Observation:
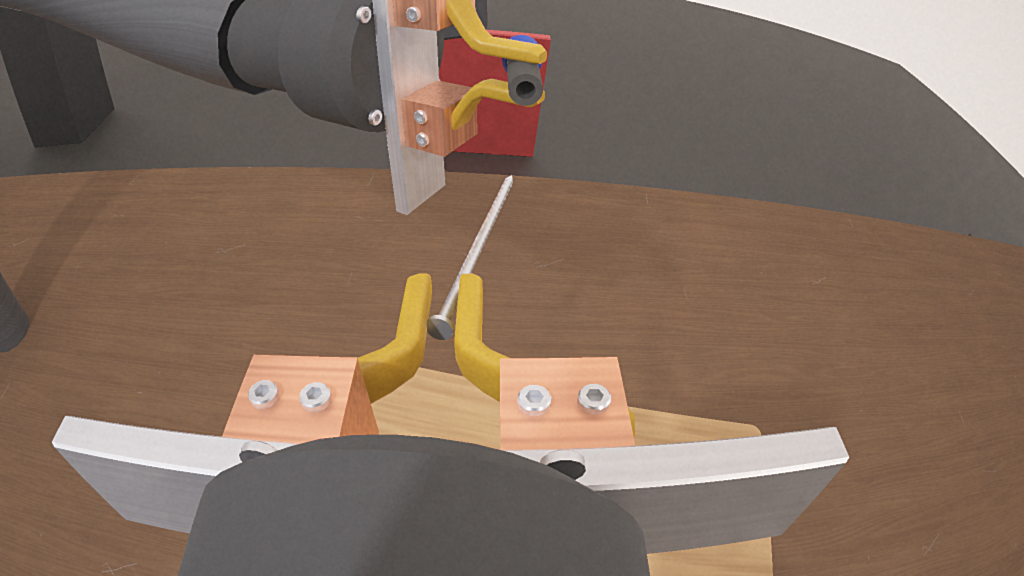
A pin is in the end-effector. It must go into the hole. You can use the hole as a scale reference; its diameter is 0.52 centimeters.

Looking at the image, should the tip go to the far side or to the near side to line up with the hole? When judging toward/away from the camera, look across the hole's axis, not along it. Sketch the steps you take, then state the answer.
Tip at [511, 176], hole at [525, 90]
Gap along the axis ≈ 2.0 mm
Pushed straight in, it lands at [511, 172]
Its miss has a component of 81.4 px to the far side
Scale that way ≈ 3.24 px/mm
Offset = 81.4 / 3.24 = 25.1 mm
Final answer: near side
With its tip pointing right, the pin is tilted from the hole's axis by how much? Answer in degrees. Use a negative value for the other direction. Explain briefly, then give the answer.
Tip at [511, 176]
50 mm back along its center line: [464, 275]
If it were straight, that would be at [516, 298]
The difference has a component of 49.4 px left
At about 4.81 px/mm, that's 49.4 / 4.81 = 10.3 mm
Its back end leans asin(10.3 / 50) = 12° that way, so its tip points right
Final answer: 12
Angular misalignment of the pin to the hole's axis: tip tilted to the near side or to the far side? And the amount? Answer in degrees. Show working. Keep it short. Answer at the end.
Tip at [511, 176]
50 mm back along its center line: [464, 275]
If it were straight, that would be at [516, 298]
The difference has a component of 21.8 px to the near side
At about 3.57 px/mm, that's 21.8 / 3.57 = 6.1 mm
Its back end leans asin(6.1 / 50) = 7° that way, so its tip points to the far side
Final answer: 7° to the far side
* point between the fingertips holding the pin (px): [446, 283]
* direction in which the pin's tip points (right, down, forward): [0.19, -0.58, 0.79]
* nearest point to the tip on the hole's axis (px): [526, 92]
